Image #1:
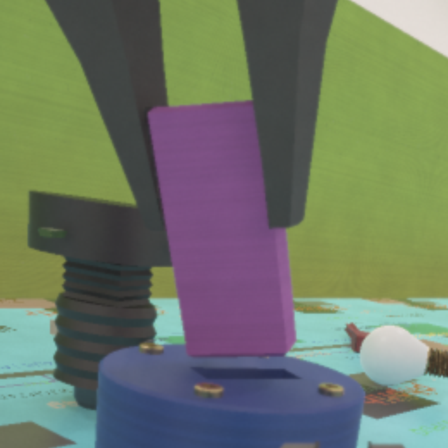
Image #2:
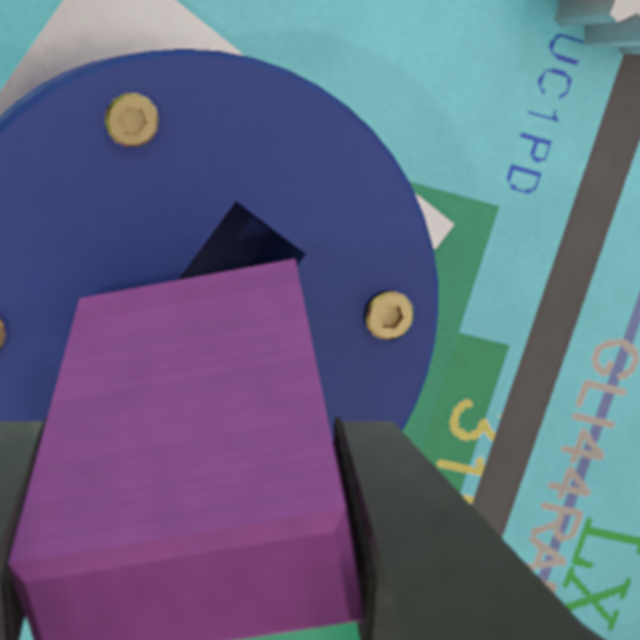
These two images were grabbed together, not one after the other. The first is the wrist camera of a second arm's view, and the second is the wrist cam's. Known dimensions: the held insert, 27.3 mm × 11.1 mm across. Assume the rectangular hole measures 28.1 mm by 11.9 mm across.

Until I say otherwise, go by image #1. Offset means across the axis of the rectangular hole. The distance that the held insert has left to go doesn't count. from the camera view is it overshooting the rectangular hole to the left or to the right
to the left
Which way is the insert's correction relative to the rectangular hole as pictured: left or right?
Right
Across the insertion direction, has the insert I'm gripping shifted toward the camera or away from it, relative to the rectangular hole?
It has shifted away from the camera.
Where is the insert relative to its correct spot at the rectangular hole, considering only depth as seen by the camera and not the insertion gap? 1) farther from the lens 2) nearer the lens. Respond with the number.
1
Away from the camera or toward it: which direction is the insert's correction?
Toward the camera.
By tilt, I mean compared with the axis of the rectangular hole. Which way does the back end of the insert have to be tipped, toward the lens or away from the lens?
Away from the lens
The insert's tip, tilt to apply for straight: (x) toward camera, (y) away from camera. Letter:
x
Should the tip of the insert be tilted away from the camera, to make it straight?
No
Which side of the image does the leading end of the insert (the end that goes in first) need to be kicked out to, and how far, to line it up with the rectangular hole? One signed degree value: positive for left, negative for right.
13°
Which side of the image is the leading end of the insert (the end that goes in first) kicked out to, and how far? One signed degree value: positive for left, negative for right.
-13°
